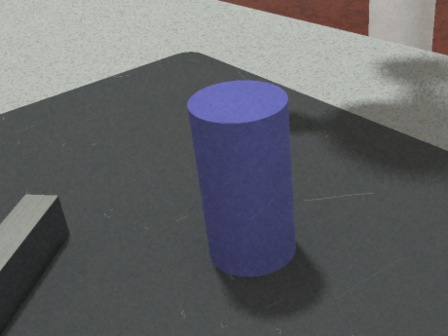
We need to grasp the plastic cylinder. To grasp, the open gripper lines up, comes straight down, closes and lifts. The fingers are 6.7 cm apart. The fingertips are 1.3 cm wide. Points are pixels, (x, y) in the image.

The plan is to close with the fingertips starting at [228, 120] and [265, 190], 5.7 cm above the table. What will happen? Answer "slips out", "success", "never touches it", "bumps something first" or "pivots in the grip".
success
